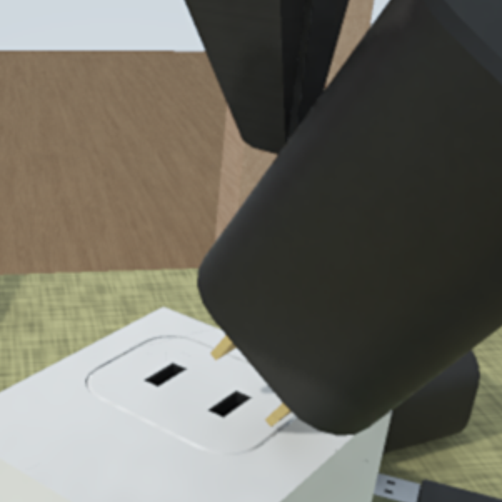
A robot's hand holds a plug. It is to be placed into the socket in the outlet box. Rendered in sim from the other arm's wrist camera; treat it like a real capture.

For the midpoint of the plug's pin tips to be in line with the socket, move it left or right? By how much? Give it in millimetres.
left, 8.3 mm

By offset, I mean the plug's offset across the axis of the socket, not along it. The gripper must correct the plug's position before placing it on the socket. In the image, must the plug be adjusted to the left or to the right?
To the left

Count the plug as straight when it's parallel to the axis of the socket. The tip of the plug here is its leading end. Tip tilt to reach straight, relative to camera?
23° toward the camera.

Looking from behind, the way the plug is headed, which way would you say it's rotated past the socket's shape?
Clockwise.

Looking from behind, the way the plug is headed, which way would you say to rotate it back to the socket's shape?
Counterclockwise.

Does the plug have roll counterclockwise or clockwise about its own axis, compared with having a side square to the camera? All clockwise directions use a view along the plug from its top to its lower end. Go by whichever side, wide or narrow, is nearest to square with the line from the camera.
clockwise

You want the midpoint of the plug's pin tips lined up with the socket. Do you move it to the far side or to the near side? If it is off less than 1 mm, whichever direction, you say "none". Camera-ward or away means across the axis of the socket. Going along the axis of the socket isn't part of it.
far side

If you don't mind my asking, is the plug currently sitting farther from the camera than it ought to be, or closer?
closer

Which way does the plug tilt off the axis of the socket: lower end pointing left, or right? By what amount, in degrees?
left, 23°
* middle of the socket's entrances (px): (196, 388)
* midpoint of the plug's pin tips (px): (251, 382)
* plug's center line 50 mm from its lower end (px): (479, 150)
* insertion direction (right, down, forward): [-0.03, 0.86, 0.50]
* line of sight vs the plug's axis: 43°
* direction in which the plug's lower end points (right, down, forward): [-0.35, 0.51, 0.79]
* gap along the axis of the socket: 5.1 mm
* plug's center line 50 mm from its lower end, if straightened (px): (295, 31)
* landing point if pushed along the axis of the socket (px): (248, 410)
